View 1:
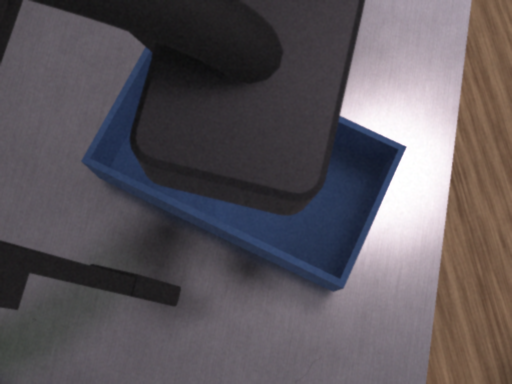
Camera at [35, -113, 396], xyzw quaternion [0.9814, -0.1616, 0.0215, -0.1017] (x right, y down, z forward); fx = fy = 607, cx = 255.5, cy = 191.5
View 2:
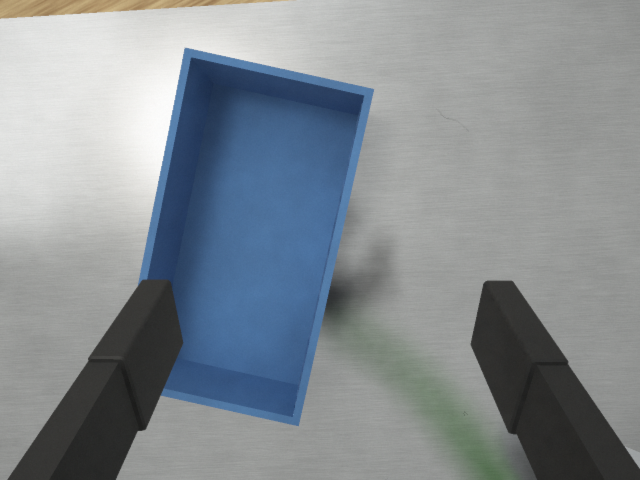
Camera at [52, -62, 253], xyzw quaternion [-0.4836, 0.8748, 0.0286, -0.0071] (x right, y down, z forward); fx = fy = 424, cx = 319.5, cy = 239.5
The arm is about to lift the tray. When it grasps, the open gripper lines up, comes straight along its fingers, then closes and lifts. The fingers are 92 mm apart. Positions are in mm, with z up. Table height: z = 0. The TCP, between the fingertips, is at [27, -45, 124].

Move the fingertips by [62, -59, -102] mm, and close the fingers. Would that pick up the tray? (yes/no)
yes

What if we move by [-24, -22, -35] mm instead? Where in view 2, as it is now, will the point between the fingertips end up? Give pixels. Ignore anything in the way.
[405, 314]

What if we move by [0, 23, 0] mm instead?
[262, 353]

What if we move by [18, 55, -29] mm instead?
[177, 331]

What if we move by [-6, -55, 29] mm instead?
[536, 241]

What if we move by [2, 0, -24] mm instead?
[323, 295]

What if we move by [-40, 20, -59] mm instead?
[336, 381]

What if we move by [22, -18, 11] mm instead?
[339, 221]

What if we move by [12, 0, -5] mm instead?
[306, 279]
